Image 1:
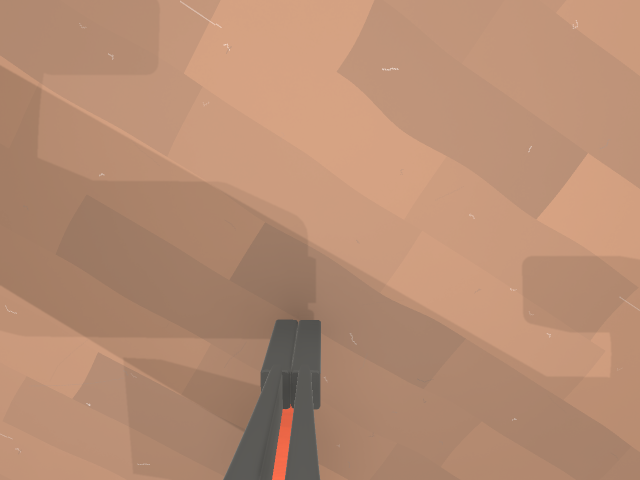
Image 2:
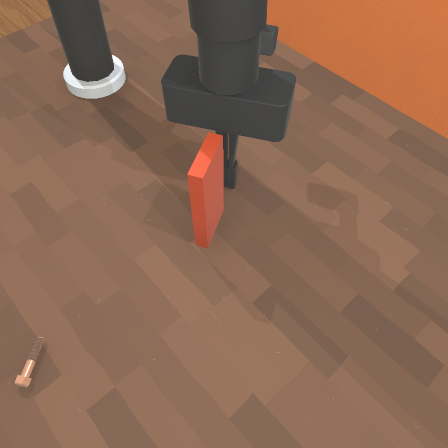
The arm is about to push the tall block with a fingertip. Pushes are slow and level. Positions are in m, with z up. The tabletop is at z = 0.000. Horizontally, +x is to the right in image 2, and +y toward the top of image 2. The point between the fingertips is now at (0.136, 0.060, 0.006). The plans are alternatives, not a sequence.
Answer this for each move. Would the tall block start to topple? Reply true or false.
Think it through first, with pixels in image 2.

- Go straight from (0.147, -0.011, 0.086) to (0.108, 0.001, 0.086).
Center of mass: (208, 194)
Path: (239, 186) to (201, 177)
The push is 0.086 m up, and the edge of the base is 0.008 m past the center of mass.
Tipping takes table friction over about 0.1, and most tables have more.
Answer: true

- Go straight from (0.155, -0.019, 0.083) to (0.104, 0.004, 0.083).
Center of mass: (208, 194)
Path: (248, 195) to (196, 177)
The push is 0.083 m up, and the edge of the base is 0.008 m past the center of mass.
Tipping takes table friction over about 0.1, and most tables have more.
Answer: true
